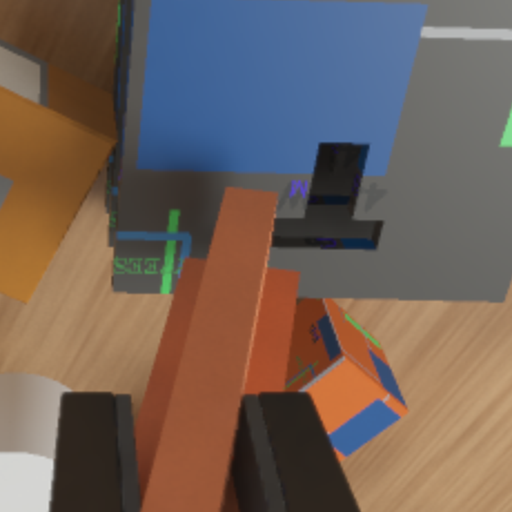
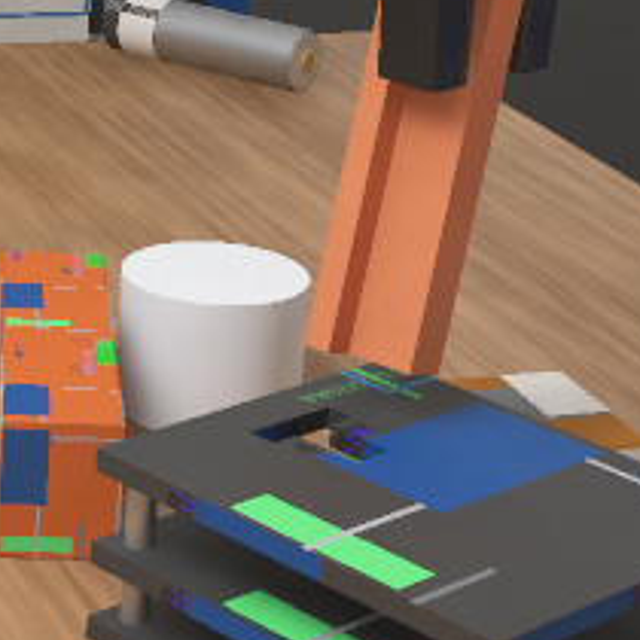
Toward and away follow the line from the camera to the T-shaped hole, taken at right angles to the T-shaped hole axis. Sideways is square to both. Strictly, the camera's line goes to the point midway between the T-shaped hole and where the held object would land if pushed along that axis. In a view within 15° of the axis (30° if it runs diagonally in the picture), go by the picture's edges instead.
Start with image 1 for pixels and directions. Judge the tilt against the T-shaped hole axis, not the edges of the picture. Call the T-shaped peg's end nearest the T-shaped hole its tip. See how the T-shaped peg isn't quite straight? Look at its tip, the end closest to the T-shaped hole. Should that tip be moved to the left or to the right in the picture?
Left
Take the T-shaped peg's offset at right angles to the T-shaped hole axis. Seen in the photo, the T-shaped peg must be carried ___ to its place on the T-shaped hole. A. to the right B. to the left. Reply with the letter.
A
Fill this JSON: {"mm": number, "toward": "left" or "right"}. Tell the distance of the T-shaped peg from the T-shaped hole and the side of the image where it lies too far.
{"mm": 15, "toward": "left"}
